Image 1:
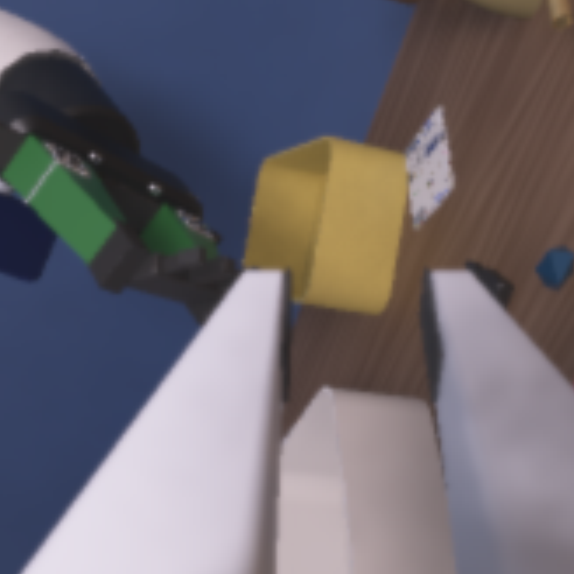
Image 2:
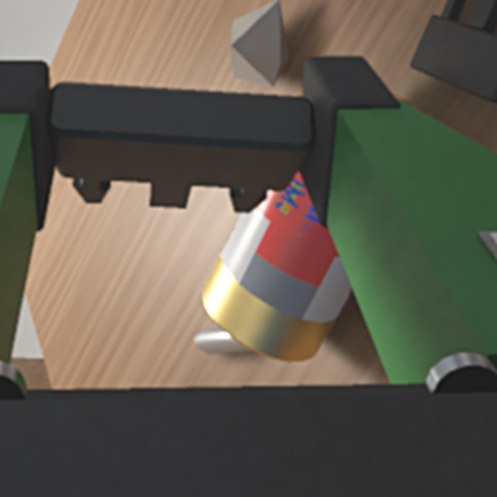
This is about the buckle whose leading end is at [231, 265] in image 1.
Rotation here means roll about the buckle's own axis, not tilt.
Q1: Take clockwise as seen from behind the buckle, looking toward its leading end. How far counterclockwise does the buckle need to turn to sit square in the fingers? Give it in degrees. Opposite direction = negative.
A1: 4

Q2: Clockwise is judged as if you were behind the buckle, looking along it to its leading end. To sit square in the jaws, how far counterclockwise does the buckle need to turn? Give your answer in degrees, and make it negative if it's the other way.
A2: 4

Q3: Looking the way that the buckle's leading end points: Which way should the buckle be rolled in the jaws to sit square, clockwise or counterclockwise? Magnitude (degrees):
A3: counterclockwise, 4 degrees
